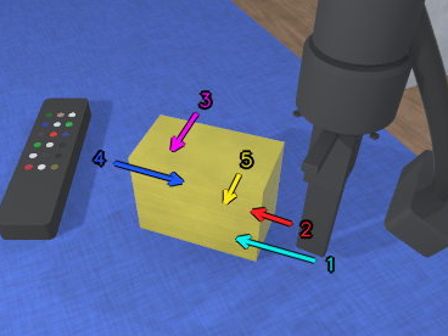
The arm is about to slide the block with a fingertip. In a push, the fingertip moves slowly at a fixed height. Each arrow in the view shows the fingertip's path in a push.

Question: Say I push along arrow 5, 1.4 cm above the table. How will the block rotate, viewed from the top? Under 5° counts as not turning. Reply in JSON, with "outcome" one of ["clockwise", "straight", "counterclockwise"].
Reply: {"outcome": "clockwise"}
